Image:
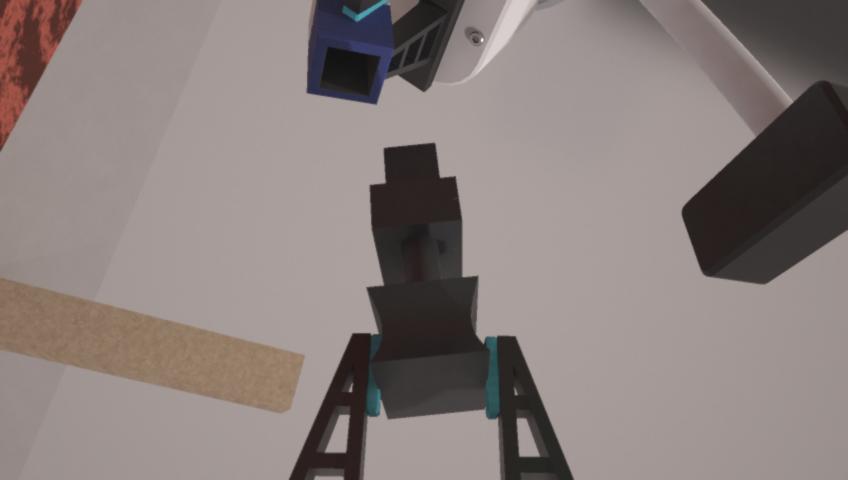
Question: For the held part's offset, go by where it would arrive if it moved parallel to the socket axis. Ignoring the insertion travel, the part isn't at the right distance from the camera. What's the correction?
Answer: Bring it closer to the camera.

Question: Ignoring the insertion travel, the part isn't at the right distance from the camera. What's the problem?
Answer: It's too far from the camera.

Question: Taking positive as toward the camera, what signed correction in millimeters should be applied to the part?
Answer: +9.0 mm

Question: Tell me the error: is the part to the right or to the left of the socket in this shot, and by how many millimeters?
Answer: To the right, 13.0 millimeters

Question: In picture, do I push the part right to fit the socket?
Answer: No

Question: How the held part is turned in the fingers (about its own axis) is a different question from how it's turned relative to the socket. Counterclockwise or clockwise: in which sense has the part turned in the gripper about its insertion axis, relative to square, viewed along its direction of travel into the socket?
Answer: Counterclockwise

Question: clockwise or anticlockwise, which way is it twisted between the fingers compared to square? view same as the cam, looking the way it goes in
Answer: anticlockwise

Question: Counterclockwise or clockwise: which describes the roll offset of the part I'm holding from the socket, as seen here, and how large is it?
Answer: Counterclockwise, 20°.

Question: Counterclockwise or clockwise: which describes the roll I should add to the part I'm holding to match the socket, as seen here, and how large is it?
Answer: Clockwise, 20°.

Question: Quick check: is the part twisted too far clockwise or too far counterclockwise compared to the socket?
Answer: counterclockwise
